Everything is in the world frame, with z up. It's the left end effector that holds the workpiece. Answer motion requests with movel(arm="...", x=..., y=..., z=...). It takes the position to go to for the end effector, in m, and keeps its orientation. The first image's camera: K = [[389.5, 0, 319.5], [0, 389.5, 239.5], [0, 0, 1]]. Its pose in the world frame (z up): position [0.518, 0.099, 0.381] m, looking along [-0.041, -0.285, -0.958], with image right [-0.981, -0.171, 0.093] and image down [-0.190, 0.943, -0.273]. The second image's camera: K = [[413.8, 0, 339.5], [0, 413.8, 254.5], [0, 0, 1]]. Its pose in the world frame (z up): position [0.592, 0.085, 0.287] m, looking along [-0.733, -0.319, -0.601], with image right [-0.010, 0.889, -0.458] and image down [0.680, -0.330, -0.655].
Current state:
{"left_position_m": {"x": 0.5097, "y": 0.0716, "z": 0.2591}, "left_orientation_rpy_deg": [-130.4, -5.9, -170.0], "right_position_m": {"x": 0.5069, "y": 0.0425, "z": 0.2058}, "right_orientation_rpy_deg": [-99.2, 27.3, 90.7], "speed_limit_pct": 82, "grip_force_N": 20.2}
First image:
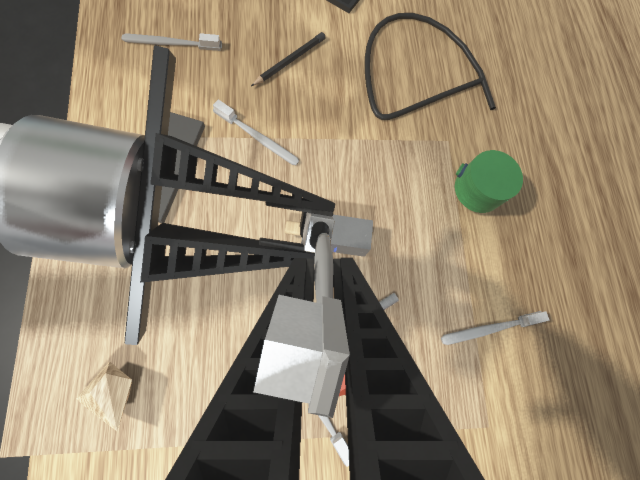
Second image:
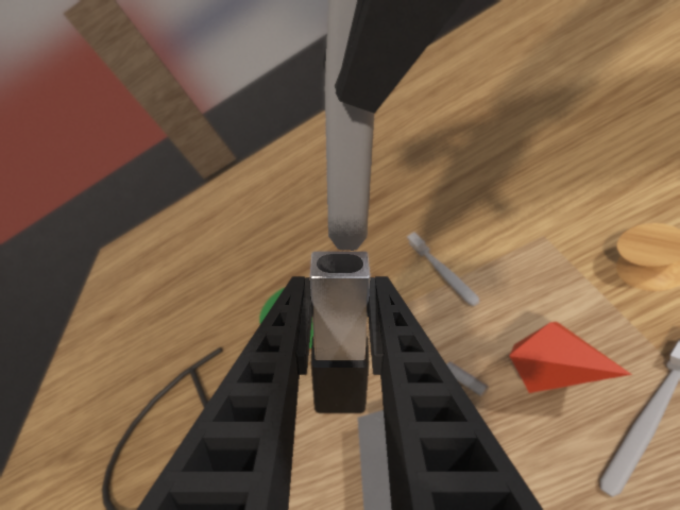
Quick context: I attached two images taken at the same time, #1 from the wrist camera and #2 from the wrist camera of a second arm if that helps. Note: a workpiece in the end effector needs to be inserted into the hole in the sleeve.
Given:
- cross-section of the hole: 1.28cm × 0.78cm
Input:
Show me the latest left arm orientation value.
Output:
[-130.4, -5.9, -170.0]
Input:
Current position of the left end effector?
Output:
{"x": 0.5097, "y": 0.0716, "z": 0.2591}
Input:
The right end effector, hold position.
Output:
movel(arm="right", x=0.5069, y=0.0425, z=0.2058)
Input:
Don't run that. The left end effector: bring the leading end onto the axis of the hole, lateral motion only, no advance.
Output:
movel(arm="left", x=0.5112, y=0.0699, z=0.2601)
